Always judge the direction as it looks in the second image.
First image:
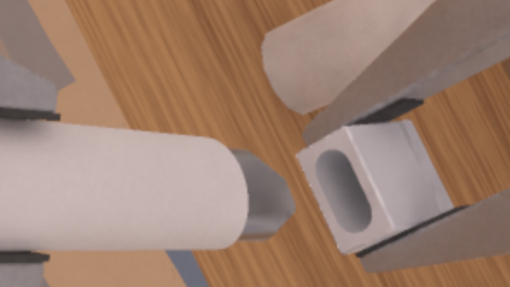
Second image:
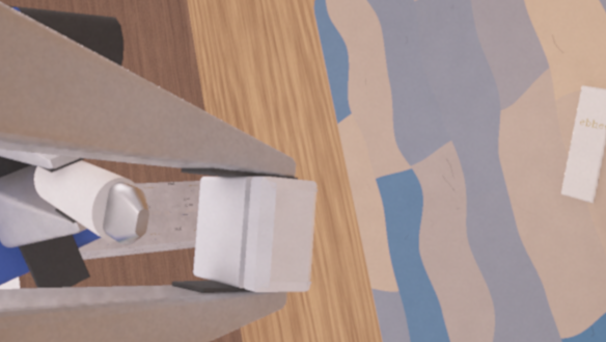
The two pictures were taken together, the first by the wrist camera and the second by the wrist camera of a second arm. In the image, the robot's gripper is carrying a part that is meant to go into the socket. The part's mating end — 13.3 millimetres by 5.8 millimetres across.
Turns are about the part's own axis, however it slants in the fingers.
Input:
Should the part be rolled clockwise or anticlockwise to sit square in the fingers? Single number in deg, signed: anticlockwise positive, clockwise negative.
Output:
31
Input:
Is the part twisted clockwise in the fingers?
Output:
Yes
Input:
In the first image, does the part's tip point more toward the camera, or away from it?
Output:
Away
